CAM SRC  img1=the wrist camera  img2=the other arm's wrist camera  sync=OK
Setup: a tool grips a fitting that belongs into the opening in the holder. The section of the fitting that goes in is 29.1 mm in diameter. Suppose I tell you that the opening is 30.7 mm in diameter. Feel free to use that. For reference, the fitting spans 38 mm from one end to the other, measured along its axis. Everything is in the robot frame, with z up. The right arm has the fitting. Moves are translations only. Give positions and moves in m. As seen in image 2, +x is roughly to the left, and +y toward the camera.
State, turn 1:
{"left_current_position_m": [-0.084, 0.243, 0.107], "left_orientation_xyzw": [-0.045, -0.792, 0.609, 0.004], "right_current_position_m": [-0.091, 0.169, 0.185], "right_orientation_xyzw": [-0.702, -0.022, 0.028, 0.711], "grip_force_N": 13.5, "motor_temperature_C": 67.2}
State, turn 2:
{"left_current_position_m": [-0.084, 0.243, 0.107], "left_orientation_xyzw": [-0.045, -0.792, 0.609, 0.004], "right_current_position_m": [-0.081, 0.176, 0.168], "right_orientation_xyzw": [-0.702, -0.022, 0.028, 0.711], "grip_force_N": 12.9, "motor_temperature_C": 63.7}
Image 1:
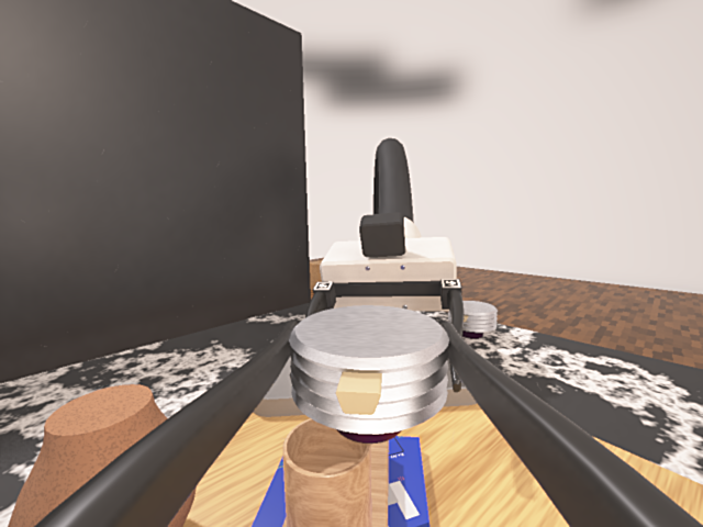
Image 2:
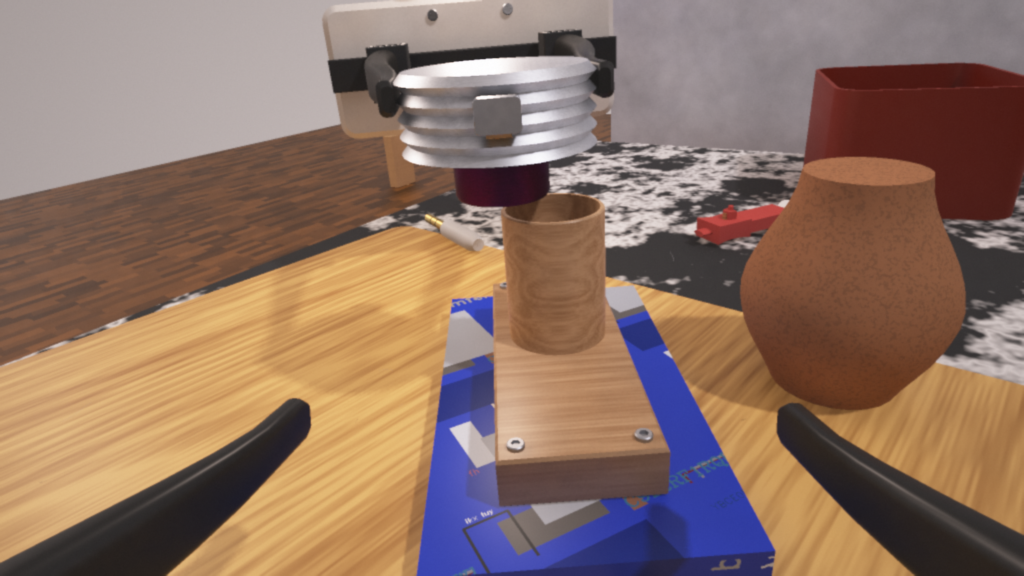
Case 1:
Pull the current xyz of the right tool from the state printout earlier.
[-0.081, 0.176, 0.168]

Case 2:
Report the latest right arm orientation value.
[-0.702, -0.022, 0.028, 0.711]

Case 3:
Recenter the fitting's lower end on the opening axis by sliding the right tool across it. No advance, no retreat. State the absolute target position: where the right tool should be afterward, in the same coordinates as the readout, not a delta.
[-0.097, 0.171, 0.168]

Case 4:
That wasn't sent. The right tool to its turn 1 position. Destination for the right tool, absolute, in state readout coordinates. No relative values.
[-0.091, 0.169, 0.185]

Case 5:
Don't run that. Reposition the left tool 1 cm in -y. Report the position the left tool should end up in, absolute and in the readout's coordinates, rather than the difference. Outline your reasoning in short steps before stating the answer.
Now at [-0.084, 0.243, 0.107]
Move by [0.000, -0.010, 0.000]
x: -0.084 + 0.000 = -0.084
y: 0.243 - 0.010 = 0.233
z: 0.107 + 0.000 = 0.107
Answer: [-0.084, 0.233, 0.107]
